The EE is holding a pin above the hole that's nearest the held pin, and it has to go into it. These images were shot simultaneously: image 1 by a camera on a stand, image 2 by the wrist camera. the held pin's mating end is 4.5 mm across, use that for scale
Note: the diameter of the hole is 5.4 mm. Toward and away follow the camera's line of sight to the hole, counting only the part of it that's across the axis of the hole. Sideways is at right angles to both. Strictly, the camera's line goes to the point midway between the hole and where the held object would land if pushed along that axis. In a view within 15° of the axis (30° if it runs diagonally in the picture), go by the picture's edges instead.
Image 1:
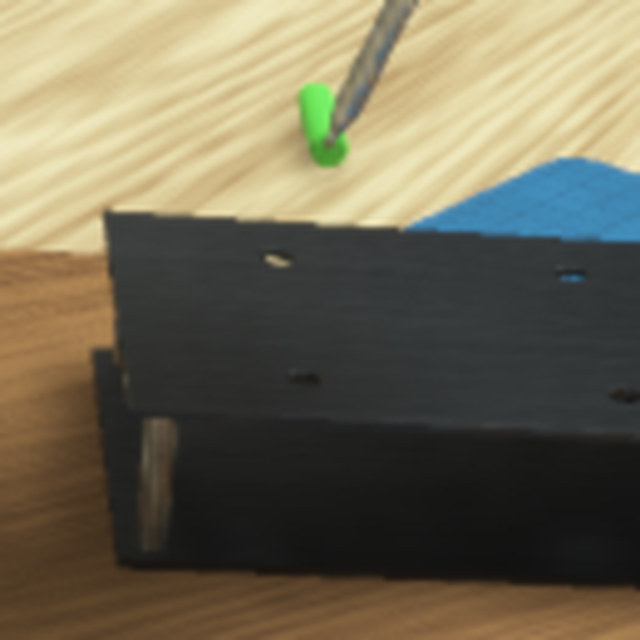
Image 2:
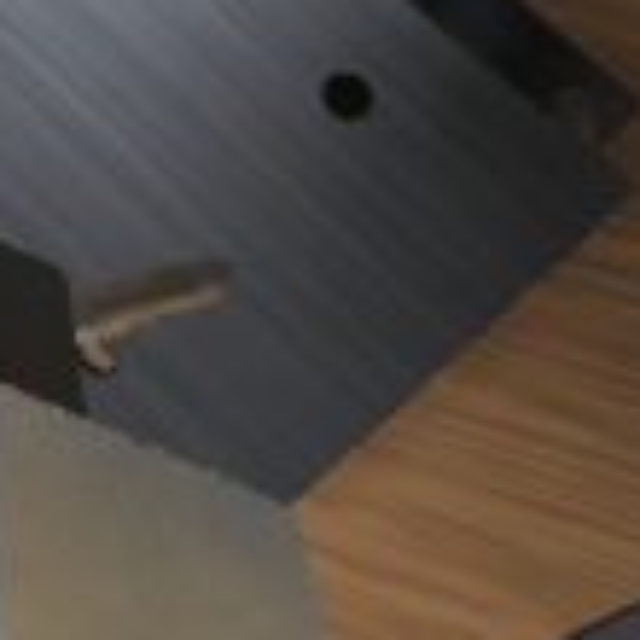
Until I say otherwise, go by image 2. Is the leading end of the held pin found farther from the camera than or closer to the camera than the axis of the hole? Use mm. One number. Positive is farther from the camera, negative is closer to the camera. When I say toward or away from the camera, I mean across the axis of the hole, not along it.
6.0

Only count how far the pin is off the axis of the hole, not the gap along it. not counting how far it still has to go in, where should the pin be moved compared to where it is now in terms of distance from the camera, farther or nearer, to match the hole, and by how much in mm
nearer, 6.0 mm

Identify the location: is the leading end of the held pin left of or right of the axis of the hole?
Left

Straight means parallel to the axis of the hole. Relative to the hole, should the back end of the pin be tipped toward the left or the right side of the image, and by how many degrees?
Toward the right side, 19 degrees

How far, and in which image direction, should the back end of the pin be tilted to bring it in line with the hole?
19° to the right

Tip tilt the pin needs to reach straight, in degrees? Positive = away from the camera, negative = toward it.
-6°
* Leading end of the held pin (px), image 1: [326, 148]
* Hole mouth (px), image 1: [306, 378]
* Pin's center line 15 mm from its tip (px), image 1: [370, 62]
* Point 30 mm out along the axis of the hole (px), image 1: [325, 196]
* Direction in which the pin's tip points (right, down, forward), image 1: [-0.46, 0.82, 0.34]
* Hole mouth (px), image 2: [346, 97]
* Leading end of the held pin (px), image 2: [236, 267]
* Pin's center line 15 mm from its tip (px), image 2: [155, 292]
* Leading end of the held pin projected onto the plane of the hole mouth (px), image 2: [311, 130]
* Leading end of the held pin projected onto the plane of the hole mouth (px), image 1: [304, 362]
